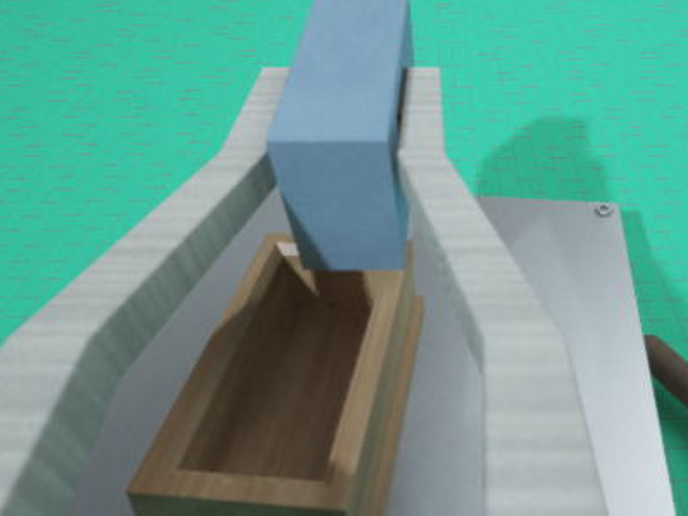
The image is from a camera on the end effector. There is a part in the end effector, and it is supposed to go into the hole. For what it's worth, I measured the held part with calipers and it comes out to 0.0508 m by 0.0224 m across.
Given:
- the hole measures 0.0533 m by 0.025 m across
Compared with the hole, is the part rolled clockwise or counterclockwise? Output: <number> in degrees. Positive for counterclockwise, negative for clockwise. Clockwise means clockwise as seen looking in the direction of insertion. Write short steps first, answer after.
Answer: Across its lower end, its midline runs from [325, 185] to [410, 185]
Matched to the hole, that would run from [325, 183] to [409, 188]
So it's rolled about 4° counterclockwise
=> 4
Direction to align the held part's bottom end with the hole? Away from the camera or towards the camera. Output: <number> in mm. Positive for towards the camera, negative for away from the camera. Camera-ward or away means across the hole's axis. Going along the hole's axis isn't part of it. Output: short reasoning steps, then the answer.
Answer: Lower end at [367, 185], hole at [298, 340]
Gap along the axis ≈ 7.6 mm
Pushed straight in, it lands at [369, 209]
Its miss has a component of 115.3 px away from the camera
Scale that way ≈ 2.96 px/mm
Offset = 115.3 / 2.96 = 39.0 mm
=> 39.0
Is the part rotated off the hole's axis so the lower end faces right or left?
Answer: right
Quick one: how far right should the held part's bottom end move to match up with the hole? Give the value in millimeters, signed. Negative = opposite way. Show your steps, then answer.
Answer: Lower end at [367, 185], hole at [298, 340]
Gap along the axis ≈ 7.6 mm
Pushed straight in, it lands at [369, 209]
Its miss has a component of 85.6 px right
Scale that way ≈ 4.5 px/mm
Offset = 85.6 / 4.5 = 19.0 mm
=> -19.0
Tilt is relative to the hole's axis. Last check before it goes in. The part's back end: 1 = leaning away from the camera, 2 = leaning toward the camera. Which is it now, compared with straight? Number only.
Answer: 2
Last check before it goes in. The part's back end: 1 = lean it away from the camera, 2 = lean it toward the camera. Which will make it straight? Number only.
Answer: 1
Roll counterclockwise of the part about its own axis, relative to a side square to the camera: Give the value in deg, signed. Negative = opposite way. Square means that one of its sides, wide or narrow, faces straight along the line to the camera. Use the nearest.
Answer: -14
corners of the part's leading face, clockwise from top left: [340, 118], [416, 118], [401, 269], [306, 269]
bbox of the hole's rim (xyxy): [174, 248, 385, 474]
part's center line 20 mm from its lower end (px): [358, 127]
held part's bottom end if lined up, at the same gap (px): [293, 313]
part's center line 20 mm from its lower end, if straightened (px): [361, 116]
